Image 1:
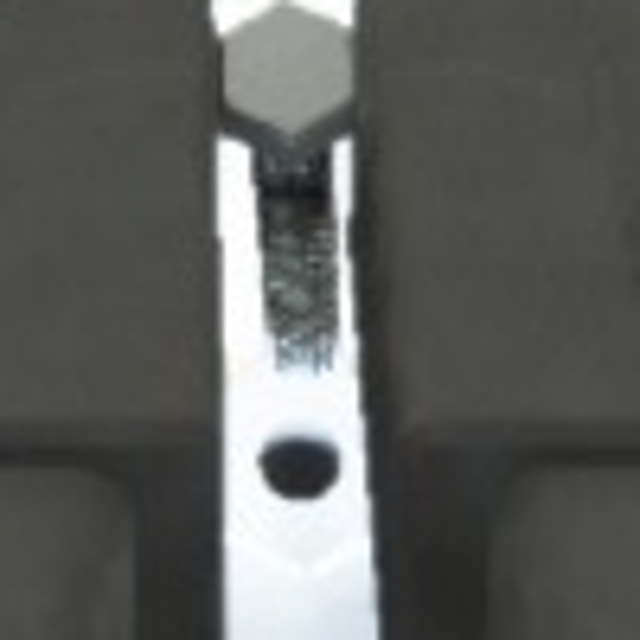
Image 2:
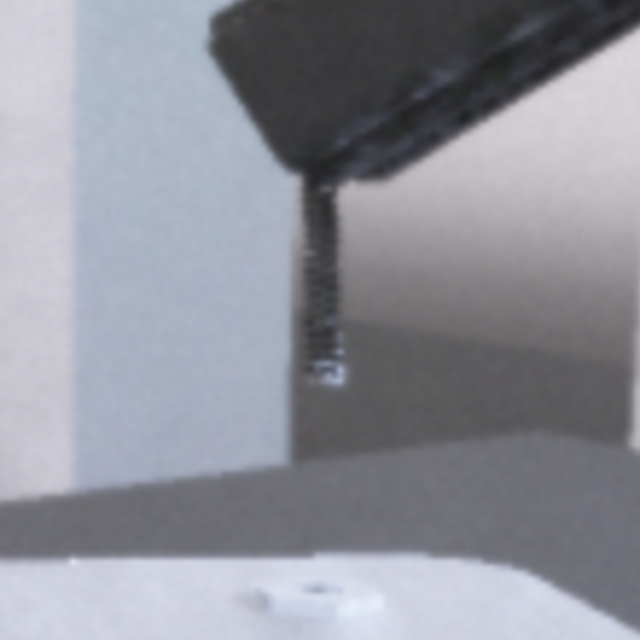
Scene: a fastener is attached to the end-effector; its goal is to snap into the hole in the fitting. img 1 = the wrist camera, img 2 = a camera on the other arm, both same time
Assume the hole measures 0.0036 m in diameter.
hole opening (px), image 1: (300, 461)
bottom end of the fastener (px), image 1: (303, 346)
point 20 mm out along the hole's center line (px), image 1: (307, 303)
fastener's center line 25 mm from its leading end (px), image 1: (287, 71)
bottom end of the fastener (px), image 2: (323, 379)
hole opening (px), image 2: (317, 588)
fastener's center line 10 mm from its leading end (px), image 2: (321, 237)
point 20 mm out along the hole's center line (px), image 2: (325, 311)
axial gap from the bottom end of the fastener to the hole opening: 15 mm
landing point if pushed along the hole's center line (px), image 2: (318, 589)
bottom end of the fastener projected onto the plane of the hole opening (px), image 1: (298, 462)

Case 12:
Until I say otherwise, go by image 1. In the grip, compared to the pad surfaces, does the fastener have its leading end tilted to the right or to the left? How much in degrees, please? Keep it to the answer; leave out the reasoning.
right, 3.2 degrees

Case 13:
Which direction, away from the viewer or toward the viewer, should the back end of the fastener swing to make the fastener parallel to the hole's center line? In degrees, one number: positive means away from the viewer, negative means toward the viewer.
-2.0

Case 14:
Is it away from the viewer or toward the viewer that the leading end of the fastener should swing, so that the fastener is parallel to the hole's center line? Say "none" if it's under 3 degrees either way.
none

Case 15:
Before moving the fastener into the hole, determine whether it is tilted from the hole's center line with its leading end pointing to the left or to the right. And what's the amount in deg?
right, 2.0 degrees

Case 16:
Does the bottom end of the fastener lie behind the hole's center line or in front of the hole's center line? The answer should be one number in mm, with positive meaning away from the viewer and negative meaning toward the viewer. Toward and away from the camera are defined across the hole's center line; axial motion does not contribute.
0
